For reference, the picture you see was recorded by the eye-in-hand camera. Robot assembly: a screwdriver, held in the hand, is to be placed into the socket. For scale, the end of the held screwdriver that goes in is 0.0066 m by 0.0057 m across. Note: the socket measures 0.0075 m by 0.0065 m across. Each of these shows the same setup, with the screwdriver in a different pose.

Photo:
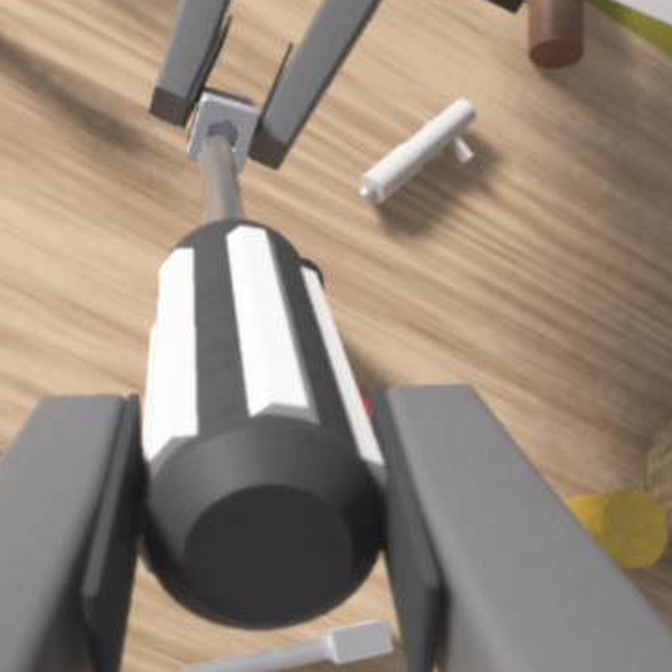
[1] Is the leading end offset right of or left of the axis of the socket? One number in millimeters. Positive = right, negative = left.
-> -2.0

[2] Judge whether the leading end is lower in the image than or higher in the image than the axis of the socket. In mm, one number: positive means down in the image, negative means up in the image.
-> -1.4

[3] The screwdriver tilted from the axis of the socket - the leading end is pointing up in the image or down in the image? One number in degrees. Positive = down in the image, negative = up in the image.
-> -3

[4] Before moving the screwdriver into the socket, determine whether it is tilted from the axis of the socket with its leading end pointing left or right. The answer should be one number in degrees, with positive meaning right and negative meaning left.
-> 0

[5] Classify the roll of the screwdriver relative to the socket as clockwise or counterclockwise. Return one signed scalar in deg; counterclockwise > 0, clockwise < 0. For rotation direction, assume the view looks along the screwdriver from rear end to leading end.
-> -1
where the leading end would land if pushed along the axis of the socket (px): x=213, y=130

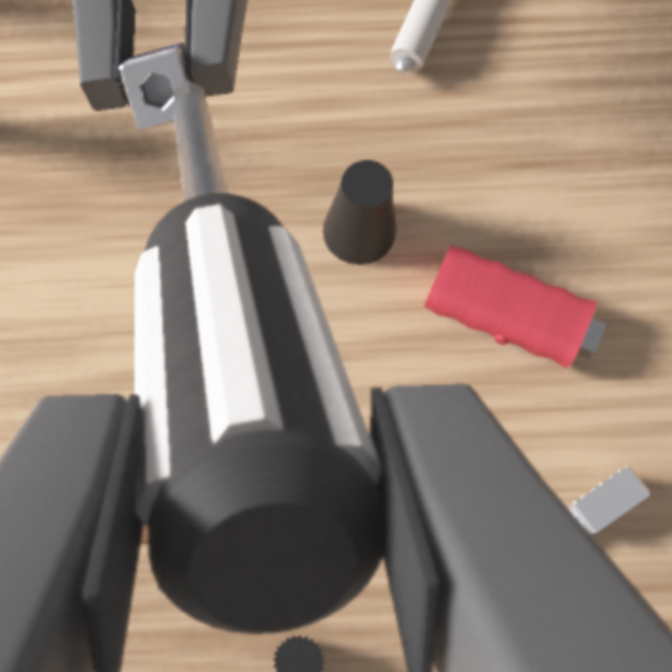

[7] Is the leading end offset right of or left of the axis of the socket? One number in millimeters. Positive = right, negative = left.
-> 8.0

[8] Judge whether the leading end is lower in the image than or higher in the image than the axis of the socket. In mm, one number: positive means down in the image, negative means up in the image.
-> -1.3

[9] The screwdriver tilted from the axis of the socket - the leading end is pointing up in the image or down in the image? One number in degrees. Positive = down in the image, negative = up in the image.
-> -7

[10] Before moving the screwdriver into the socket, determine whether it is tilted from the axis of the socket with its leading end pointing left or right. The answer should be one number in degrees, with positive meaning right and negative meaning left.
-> -6

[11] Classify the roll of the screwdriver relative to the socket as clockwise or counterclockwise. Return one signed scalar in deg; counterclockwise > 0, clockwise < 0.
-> -13
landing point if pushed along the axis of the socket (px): x=195, y=84

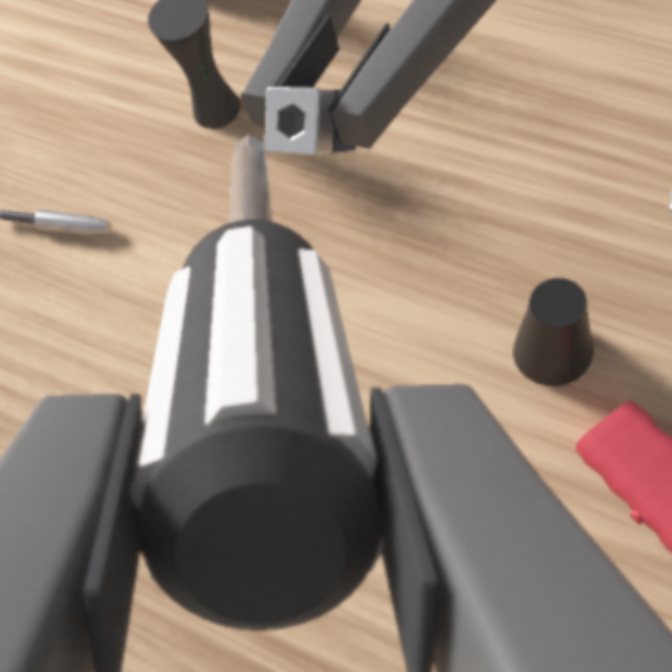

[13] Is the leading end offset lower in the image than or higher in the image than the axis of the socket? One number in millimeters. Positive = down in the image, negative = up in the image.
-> 5.4

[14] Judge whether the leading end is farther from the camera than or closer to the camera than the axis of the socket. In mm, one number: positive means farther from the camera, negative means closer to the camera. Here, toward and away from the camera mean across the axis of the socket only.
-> -3.6

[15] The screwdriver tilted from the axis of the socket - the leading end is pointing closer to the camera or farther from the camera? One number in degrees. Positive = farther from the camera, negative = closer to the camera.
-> 27

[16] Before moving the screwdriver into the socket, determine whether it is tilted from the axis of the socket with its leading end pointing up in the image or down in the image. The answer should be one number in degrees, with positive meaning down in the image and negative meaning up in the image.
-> -11

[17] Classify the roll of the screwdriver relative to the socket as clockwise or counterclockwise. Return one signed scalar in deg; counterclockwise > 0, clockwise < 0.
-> 2
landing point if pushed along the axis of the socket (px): x=306, y=146

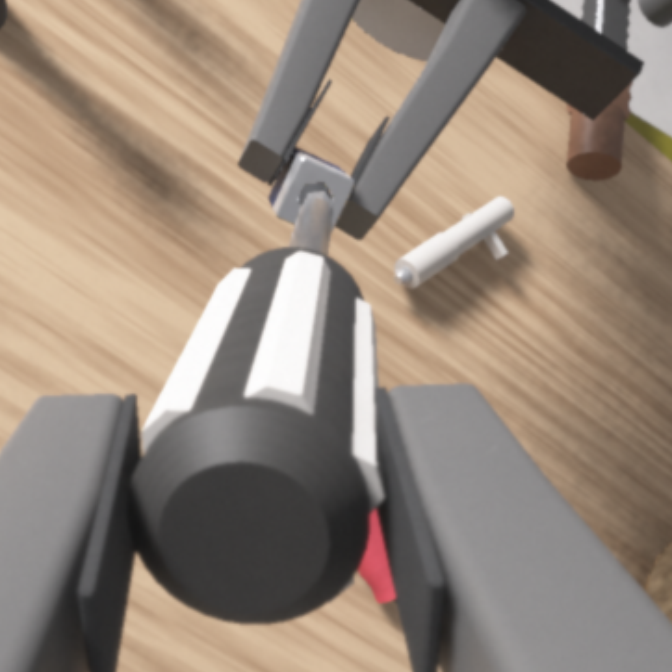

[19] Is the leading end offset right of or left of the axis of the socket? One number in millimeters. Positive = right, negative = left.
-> -1.2

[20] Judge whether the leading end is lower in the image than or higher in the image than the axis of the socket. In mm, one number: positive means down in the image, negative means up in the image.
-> -0.8

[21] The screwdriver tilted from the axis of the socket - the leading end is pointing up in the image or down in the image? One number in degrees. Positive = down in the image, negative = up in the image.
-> -1

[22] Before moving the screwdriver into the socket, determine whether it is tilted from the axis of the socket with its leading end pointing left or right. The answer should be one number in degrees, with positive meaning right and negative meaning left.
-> 9

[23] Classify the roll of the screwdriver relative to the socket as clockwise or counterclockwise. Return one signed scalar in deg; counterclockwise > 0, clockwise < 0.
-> 3
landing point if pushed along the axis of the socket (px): x=310, y=195

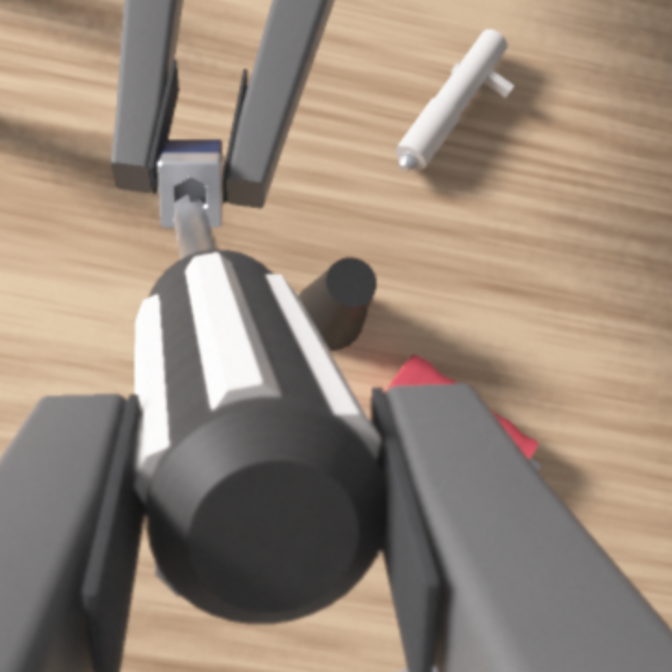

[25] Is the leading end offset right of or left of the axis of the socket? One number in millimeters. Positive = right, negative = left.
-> -0.1

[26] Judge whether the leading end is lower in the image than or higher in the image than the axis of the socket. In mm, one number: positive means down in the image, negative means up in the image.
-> 1.3

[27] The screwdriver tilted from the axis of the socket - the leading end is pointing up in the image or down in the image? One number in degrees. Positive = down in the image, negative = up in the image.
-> 5

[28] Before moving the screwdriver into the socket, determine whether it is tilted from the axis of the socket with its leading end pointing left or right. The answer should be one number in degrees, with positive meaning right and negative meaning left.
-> -5

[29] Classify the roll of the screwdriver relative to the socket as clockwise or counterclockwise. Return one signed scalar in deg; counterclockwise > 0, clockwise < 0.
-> 1
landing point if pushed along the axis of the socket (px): x=190, y=202

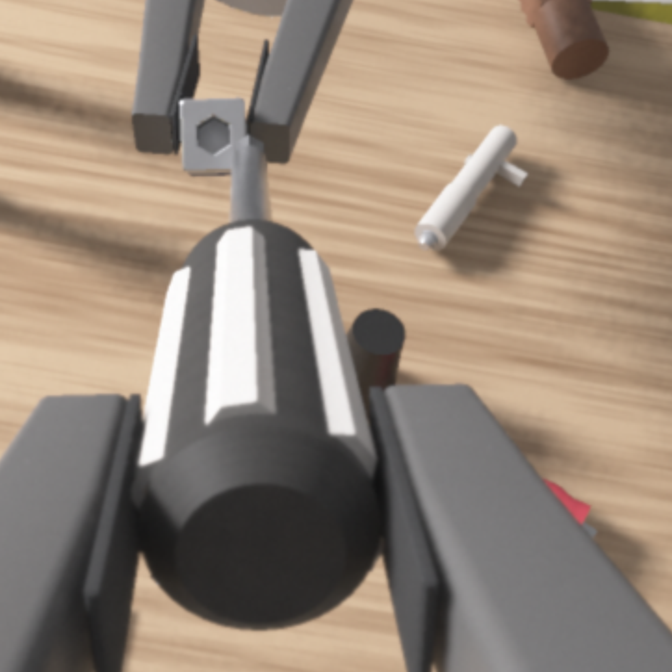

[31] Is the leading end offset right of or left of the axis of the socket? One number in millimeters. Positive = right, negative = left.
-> 7.0

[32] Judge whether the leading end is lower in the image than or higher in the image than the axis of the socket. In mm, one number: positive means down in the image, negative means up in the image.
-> 3.3

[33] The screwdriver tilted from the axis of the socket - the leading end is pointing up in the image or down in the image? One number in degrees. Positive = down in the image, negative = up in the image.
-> -16

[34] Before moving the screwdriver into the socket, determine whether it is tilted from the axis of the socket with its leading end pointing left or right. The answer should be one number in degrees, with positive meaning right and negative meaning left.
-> 0

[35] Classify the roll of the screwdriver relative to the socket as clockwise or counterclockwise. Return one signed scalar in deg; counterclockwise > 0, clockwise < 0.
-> 0
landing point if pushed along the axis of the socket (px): x=248, y=152

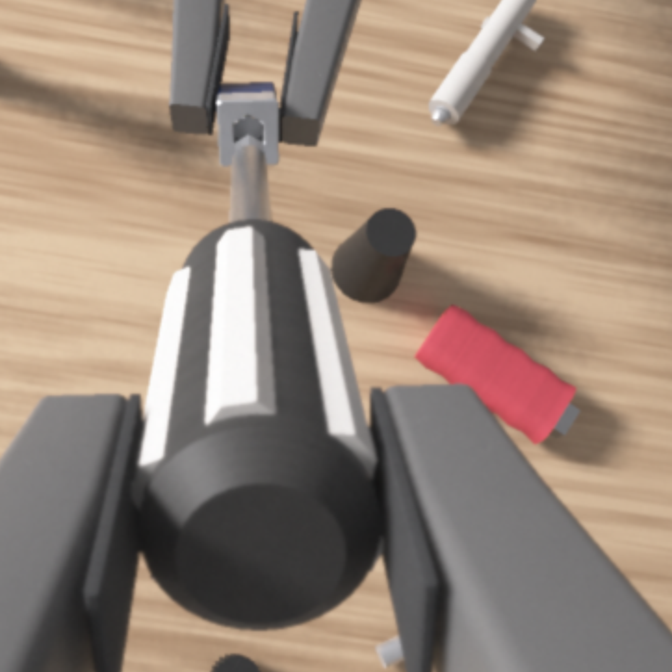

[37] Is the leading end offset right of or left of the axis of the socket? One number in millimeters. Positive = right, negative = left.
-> 0.0

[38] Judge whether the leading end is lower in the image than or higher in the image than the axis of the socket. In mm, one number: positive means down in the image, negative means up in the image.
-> 0.0

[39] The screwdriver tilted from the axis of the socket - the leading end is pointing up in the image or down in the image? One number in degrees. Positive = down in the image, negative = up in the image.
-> 0

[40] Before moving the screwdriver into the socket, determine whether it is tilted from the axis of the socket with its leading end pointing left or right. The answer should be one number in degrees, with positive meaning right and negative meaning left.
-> 0

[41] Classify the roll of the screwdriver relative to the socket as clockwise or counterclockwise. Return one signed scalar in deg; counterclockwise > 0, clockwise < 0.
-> 0
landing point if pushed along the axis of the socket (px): x=248, y=133

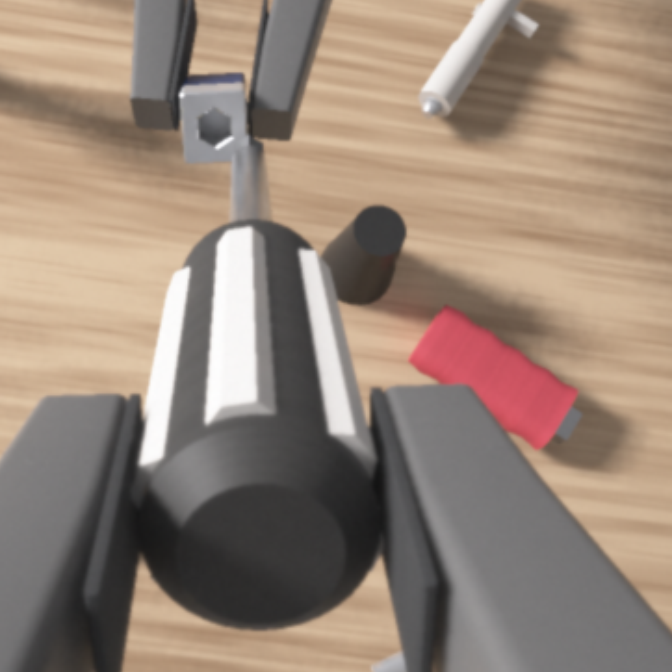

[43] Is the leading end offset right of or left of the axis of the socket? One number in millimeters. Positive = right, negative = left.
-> 6.7

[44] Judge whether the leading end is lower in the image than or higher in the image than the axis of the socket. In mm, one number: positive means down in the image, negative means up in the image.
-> 4.0

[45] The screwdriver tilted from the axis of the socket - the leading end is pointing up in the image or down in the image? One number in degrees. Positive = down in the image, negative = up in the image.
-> 0

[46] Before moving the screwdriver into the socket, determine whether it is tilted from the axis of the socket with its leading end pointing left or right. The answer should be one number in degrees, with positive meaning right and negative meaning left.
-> 0

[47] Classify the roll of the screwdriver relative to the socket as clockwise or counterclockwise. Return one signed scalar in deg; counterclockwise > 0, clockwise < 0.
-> -1
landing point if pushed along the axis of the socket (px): x=248, y=149
